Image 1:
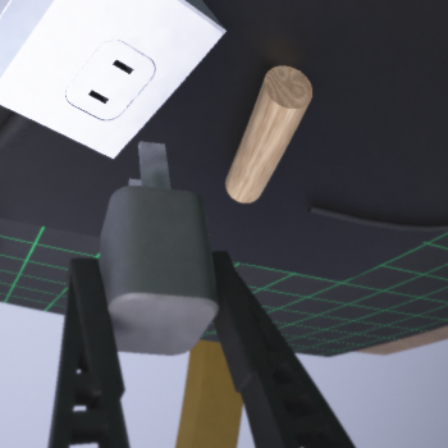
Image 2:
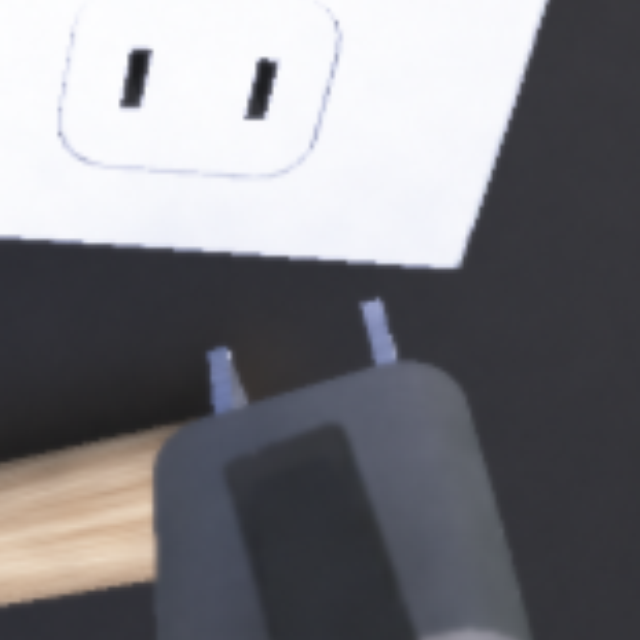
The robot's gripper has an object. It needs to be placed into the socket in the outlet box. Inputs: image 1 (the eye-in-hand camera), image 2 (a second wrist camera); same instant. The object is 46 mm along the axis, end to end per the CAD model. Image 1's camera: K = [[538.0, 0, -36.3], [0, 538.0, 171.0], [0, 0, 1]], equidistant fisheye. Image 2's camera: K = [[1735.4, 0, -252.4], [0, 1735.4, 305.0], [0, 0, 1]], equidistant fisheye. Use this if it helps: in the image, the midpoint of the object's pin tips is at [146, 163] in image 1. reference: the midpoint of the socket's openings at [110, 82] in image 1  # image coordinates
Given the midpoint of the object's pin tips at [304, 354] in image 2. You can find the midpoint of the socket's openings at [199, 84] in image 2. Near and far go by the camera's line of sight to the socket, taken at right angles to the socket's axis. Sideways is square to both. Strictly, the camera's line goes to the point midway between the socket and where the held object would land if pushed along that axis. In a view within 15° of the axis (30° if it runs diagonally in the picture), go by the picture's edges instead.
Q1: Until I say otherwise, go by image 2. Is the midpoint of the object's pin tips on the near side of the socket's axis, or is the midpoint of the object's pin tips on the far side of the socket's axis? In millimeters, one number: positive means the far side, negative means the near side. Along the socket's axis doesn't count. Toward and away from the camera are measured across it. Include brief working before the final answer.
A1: Image 2: tip at [304, 354], socket at [199, 84]
Image 1: tip at [146, 163], socket at [110, 82]
Let g be the gap along the axis, d the offset away from image 2's camera, and s the offset to the right in image 2
s ≈ 2.1 mm
In image 2 it looks 22.7 mm out along the axis: 0.55 g + 0.83 d - 0.01 s = 22.7
In image 1 it looks 1.8 mm across the axis (right is positive): 0.88 d + 0.47 s = 1.8
Solving: g = 39.9 mm, d = 0.9 mm
So: +0.9
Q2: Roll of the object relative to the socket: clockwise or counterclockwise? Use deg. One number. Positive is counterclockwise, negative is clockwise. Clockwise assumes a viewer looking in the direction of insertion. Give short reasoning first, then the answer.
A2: Across its tip, its midline runs from [220, 379] to [389, 328]
Matched to the socket, that would run from [217, 342] to [389, 366]
So it's rolled about 29° counterclockwise
So: +29
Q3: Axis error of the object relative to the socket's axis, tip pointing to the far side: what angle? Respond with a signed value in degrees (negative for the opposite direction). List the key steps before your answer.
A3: Tip at [304, 354]
10 mm back along its center line: [317, 429]
If it were straight, that would be at [329, 442]
The difference has a component of 14.3 px to the near side
At about 9.35 px/mm, that's 14.3 / 9.35 = 1.5 mm
Its tail end leans asin(1.5 / 10) = 9° that way, so its tip points to the far side
So: +9
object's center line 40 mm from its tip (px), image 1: [154, 302]
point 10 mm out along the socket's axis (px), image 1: [117, 100]
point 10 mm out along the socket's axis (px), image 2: [216, 141]
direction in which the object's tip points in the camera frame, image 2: [0.17, -0.53, 0.83]
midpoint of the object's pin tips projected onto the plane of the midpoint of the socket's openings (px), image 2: [221, 85]
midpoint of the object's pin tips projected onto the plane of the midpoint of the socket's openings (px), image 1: [114, 76]
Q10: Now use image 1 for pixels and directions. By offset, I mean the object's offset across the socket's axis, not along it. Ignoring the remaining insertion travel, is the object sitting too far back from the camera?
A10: No.
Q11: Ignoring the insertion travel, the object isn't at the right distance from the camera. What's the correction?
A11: Move it farther from the camera.
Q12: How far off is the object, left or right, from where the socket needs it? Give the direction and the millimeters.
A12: 1.8 mm right
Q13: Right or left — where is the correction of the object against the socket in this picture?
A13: Left
